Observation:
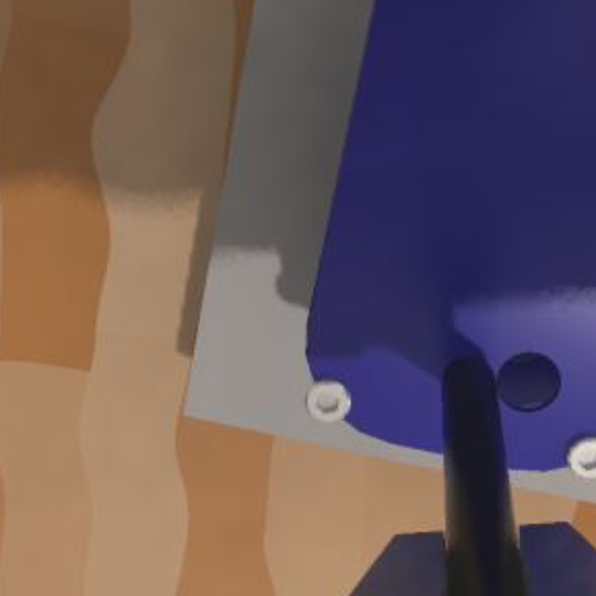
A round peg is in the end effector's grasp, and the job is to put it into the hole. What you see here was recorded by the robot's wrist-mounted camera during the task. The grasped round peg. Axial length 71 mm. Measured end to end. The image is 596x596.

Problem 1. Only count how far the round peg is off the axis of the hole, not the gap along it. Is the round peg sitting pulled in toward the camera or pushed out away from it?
Pulled in toward the camera, 3 mm.
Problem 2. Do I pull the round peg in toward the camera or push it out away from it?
Push it out away from the camera, 3 mm.
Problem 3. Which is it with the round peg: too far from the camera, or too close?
Too close to the camera, 3 mm.
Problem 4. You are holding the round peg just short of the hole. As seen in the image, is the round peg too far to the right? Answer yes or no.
No
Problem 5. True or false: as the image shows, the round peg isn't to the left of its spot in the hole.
False
